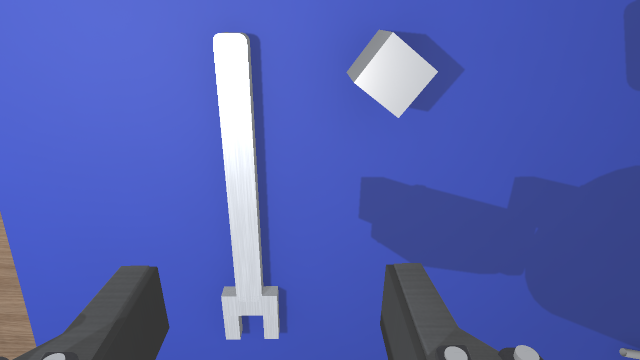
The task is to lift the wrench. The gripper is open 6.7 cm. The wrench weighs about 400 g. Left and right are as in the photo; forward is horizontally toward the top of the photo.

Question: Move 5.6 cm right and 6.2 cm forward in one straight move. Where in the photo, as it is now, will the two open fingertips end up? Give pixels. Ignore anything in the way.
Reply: (355, 90) and (623, 92)

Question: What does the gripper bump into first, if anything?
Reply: Nothing

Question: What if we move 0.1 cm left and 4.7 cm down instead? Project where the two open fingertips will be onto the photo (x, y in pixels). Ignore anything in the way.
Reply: (200, 220) and (359, 219)

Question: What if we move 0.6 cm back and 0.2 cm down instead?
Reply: (169, 306) and (379, 304)
